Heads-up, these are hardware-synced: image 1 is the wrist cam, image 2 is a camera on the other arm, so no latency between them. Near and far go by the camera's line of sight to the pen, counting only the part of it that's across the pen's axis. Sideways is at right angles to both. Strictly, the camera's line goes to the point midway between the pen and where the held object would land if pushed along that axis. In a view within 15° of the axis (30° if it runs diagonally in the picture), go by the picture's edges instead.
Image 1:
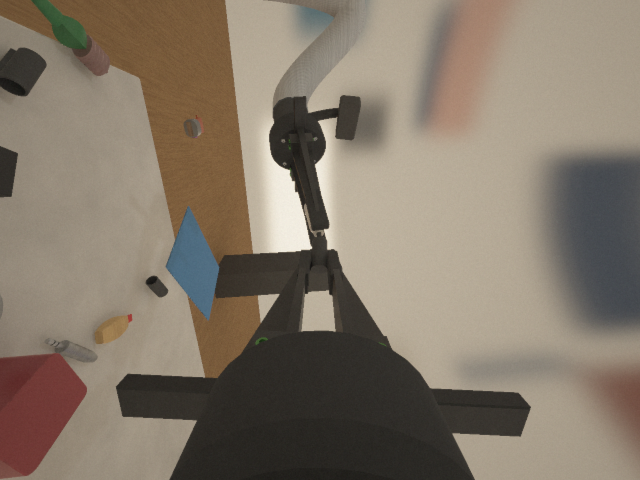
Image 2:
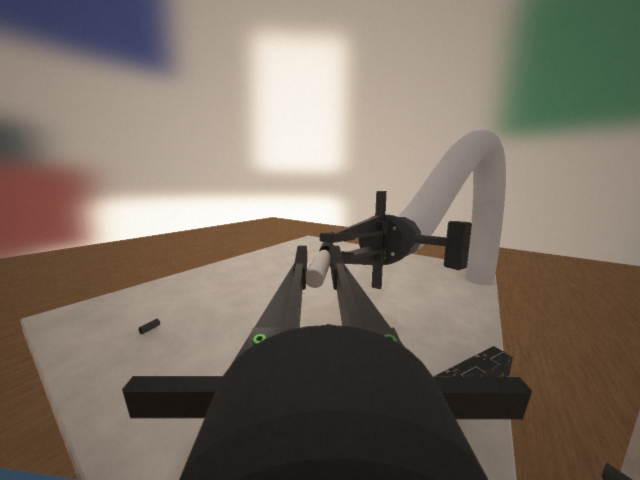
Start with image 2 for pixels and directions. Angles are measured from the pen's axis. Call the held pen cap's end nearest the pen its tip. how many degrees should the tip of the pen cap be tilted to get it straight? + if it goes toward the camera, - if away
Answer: -15°
